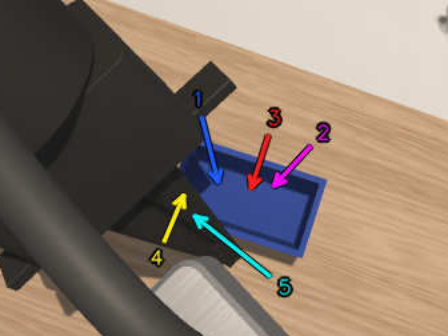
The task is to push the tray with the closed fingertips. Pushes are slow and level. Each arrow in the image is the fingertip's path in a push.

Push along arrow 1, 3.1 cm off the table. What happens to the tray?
It slides, and turns counterclockwise by about 25° (seen from above).
